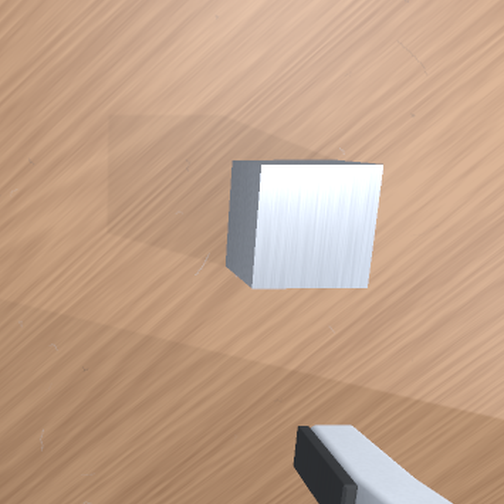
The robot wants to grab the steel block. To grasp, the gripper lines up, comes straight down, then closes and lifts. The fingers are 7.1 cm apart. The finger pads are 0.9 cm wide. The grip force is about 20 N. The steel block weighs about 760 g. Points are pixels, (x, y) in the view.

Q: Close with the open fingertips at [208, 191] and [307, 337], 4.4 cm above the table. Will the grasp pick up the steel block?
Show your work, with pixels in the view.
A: Way in: clear.
The fingers overlap it by 0.4 cm from their tips.
They meet a corner or a slope.
That's too steep for friction to hold.
Answer: No.
